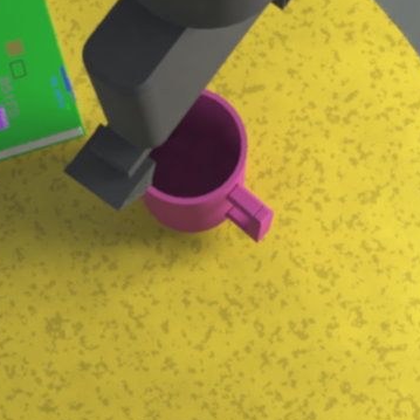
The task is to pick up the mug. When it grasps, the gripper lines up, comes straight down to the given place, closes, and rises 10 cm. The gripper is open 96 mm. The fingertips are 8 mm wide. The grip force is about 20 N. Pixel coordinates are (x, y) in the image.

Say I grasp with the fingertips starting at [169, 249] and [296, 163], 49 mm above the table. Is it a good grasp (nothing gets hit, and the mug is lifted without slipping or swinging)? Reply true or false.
true
